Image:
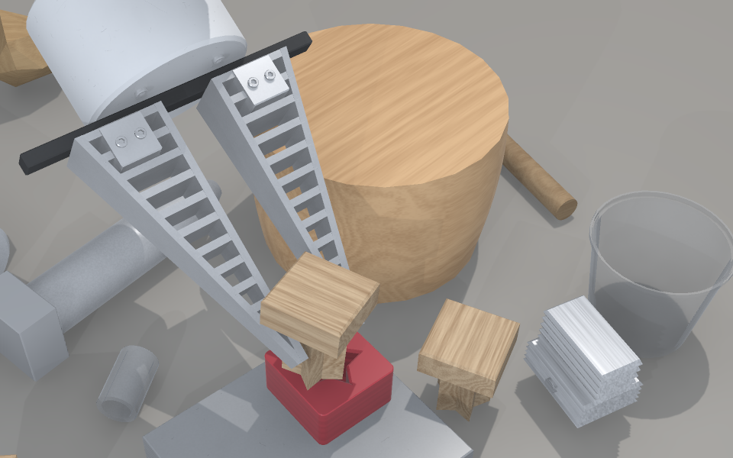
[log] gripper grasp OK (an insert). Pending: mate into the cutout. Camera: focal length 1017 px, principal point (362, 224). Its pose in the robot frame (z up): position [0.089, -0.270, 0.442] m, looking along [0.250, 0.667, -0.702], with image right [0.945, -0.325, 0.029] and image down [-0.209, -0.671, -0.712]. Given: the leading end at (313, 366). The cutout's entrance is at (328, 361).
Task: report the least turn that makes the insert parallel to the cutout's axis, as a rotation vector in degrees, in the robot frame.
[2, -5, 0]
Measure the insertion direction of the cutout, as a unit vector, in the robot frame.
[0.00, 0.00, -1.00]
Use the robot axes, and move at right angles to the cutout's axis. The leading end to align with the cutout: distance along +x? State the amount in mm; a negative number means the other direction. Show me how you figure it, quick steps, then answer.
Move right ≈ 5.9 mm, along [0.95, -0.30, 0.00]
Move to the far side ≈ 4.3 mm, along [0.30, 0.95, 0.00]
x: 5.9 × 0.95 + 4.3 × 0.3 = 6.9 mm
Answer: 6.9
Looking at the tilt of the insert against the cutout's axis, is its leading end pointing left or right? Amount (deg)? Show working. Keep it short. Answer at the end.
Leading end at (313, 366)
30 mm back along its center line: (319, 312)
If it were straight, that would be at (313, 316)
The difference has a component of 6.0 px right
At about 2.69 px/mm, that's 6.0 / 2.69 = 2.2 mm
Its top leans asin(2.2 / 30) = 4° that way, so its leading end points left
Answer: 4° left
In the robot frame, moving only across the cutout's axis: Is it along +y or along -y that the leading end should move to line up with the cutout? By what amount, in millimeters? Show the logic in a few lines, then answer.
Move right ≈ 5.9 mm, along [0.95, -0.30, 0.00]
Move to the far side ≈ 4.3 mm, along [0.30, 0.95, 0.00]
y: 5.9 × -0.3 + 4.3 × 0.95 = 2.3 mm
Answer: 2.3 mm +y
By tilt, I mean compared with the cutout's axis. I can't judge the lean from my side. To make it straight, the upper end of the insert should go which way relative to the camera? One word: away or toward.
toward
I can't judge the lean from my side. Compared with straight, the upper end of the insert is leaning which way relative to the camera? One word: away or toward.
away
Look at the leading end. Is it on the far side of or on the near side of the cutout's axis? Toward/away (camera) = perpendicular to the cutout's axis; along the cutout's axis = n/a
near side
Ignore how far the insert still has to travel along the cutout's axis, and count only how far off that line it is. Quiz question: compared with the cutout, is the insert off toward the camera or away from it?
Toward it
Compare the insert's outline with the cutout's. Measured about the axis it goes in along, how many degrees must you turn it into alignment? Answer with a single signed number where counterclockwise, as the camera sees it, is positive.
-23 degrees
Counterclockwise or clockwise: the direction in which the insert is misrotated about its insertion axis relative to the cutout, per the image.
counterclockwise
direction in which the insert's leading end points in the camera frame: [-0.10, 0.75, 0.65]
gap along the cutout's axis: 2.5 mm
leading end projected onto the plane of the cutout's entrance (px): (313, 369)
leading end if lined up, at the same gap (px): (329, 357)
